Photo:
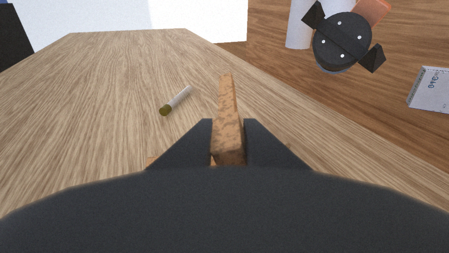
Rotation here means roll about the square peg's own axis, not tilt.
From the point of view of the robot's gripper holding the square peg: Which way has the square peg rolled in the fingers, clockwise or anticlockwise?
anticlockwise
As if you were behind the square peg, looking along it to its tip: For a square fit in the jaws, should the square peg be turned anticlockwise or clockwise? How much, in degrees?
18° clockwise
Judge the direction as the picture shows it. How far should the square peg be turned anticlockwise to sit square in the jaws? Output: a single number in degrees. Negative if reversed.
-18
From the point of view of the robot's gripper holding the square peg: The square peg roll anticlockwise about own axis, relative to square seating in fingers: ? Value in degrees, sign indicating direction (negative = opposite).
18
